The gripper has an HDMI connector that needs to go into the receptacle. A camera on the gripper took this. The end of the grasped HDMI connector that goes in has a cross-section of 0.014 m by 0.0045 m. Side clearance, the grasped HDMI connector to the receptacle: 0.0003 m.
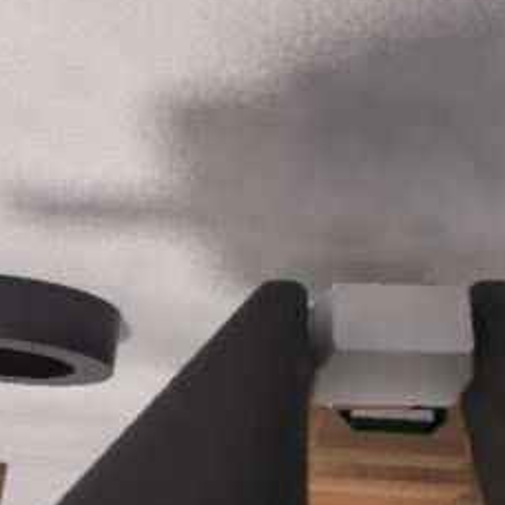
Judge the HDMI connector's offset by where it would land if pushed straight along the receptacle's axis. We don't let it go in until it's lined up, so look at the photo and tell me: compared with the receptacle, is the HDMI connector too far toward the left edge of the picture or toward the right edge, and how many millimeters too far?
Toward the left edge, 4 mm
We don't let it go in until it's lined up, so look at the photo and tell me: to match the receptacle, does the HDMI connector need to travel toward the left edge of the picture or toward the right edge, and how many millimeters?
Toward the right edge, 4 mm
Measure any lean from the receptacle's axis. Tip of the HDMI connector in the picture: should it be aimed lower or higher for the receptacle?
higher
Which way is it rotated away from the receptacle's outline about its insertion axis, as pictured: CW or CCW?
CCW
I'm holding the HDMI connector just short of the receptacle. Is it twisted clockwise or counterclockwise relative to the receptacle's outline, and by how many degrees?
Counterclockwise, 3 degrees.
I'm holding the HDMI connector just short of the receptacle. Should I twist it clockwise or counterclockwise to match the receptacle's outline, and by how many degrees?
Clockwise, 3 degrees.
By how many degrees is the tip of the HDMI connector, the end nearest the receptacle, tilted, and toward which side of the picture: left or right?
4° to the left
